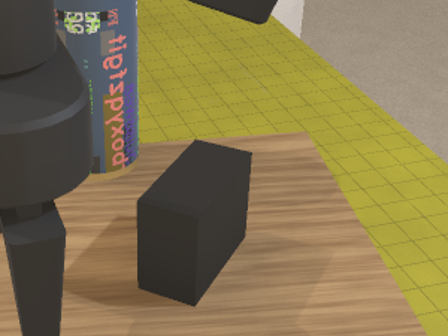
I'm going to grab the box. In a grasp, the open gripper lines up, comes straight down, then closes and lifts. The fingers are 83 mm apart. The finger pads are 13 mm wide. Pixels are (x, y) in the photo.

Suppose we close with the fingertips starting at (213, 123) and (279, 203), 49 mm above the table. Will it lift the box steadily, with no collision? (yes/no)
no
